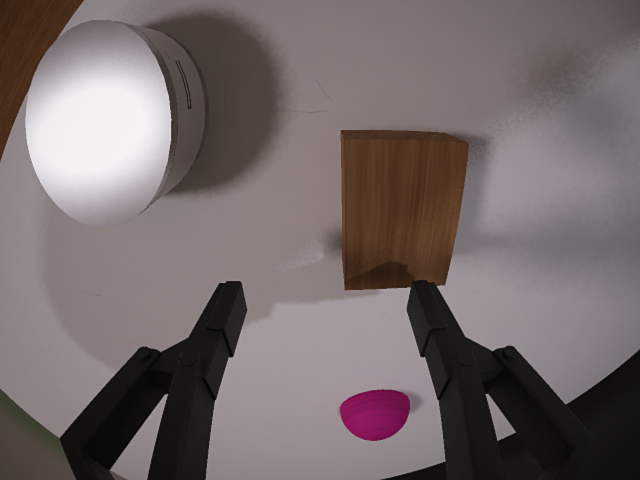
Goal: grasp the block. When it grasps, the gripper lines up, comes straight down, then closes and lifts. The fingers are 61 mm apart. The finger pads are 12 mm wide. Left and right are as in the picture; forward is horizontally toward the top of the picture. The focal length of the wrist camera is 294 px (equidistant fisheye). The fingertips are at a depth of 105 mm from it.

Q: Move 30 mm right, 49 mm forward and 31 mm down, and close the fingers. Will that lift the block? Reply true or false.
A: true

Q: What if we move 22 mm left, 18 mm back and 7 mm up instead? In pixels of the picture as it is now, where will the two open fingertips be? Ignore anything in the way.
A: (197, 338) and (349, 344)

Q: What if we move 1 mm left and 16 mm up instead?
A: (232, 325) and (416, 325)

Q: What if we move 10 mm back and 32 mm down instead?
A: (262, 270) and (389, 269)

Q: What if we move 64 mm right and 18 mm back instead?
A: (406, 330) and (524, 318)

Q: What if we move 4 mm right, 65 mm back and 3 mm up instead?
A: (272, 396) and (392, 395)

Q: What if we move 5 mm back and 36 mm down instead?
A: (263, 256) and (389, 256)
